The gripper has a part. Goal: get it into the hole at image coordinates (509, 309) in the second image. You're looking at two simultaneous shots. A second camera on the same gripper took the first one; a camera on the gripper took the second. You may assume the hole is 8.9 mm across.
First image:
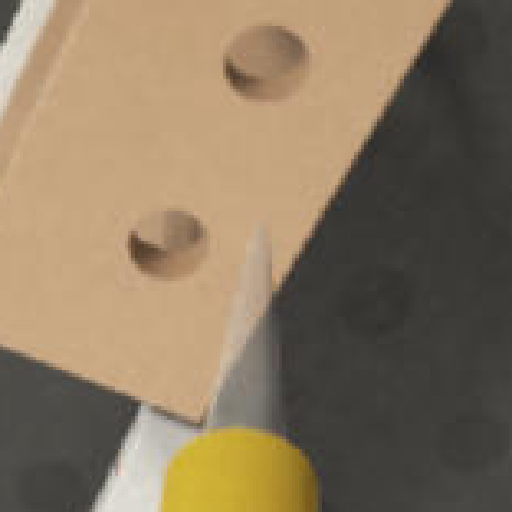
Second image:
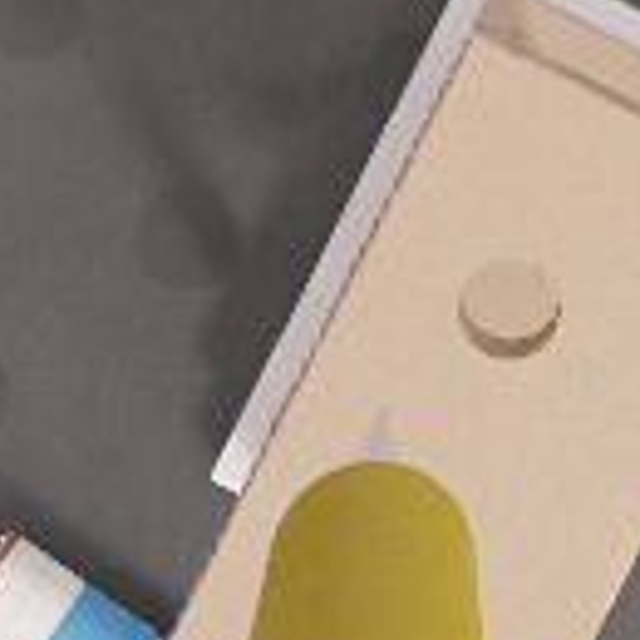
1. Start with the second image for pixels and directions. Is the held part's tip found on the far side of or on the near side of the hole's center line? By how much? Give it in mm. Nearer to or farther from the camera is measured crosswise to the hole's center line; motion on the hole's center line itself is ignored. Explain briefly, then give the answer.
The second image: tip at (384, 417), hole at (509, 309)
The first image: tip at (261, 232), hole at (168, 245)
Let g be the gap along the axis, d the offset away from the second image's camera, and s the offset to the right in the second image
s ≈ -8.2 mm
In the second image it looks 10.0 mm out along the axis: 0.24 g + 0.97 d + 0.08 s = 10.0
In the first image it looks -1.7 mm out along the axis: 0.45 g - 0.88 d - 0.16 s = -1.7
Solving: g = 10.0 mm, d = 8.5 mm
Answer: 8.5 mm to the far side
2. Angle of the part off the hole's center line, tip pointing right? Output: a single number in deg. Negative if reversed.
-3
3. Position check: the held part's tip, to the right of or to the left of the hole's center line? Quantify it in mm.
8.2 mm left
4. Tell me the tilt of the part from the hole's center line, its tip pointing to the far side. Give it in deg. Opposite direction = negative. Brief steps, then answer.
If it were straight, the part would be seen about 17° from end-on
It's seen about 12° from end-on
Its rear end leans 17 - 12 = 5° to the near side, so its tip points to the far side
Answer: 5
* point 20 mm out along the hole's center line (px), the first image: (166, 334)
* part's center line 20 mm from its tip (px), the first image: (252, 339)
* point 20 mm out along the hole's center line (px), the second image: (499, 372)
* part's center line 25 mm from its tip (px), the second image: (378, 494)
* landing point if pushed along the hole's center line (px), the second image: (395, 383)
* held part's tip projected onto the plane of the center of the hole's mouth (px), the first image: (258, 191)
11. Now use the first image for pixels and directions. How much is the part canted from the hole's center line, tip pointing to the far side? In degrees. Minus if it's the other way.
-4
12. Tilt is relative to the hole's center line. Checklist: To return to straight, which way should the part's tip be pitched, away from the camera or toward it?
The tip should be pitched 4° away from the camera.
